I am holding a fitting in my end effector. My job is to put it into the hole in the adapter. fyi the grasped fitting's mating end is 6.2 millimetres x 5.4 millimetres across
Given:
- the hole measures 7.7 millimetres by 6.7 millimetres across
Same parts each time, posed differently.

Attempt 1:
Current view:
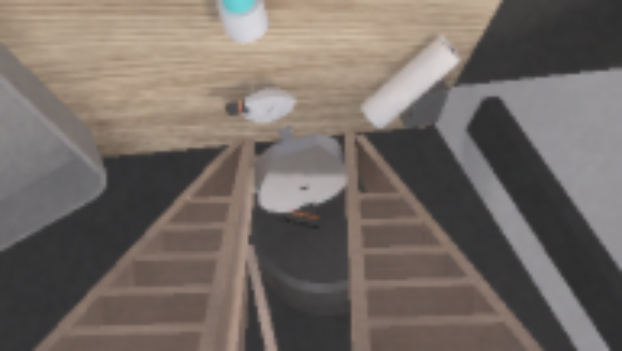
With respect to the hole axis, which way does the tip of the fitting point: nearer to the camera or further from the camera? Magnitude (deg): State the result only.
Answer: 2 degrees further
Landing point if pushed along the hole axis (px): (304, 216)

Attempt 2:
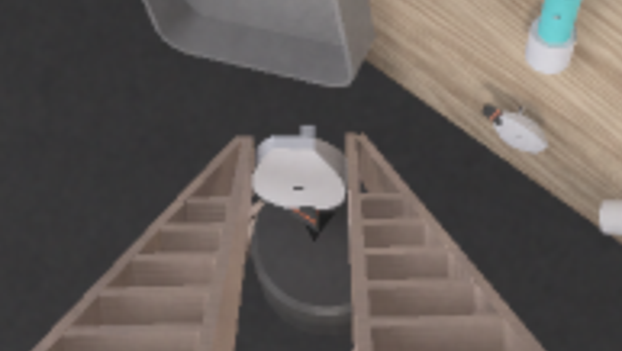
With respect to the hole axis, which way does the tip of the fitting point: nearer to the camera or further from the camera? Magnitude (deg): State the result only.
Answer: 1 degree nearer
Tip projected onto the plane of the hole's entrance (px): (310, 218)
